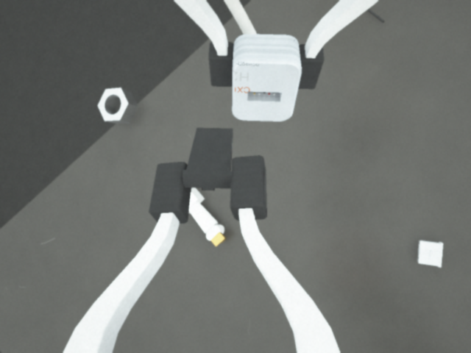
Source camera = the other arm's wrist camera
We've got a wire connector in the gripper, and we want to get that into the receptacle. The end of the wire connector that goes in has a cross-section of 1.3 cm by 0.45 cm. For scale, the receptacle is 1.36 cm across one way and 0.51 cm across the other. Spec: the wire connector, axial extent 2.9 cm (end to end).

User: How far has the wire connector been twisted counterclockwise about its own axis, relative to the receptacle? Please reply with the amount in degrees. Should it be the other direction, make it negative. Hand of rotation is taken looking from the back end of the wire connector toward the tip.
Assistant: +1
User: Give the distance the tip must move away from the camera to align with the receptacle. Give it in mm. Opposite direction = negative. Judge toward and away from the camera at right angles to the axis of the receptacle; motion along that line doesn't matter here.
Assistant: +2.6
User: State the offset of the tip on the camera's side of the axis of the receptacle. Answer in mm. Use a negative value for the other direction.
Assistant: +2.6
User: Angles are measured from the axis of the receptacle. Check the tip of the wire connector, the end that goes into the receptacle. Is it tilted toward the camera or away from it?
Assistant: Away from it
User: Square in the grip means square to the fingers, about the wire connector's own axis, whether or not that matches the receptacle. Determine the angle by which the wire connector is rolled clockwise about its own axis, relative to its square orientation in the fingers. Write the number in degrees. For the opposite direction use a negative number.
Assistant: +9
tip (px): (215, 133)
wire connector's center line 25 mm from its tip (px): (208, 172)
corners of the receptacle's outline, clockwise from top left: (247, 91), (282, 92), (280, 101), (247, 100)
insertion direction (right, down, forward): [0.03, -0.84, 0.54]
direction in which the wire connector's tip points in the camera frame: [0.03, -0.58, 0.81]
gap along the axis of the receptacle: 21.7 mm
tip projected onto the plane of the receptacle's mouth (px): (218, 90)
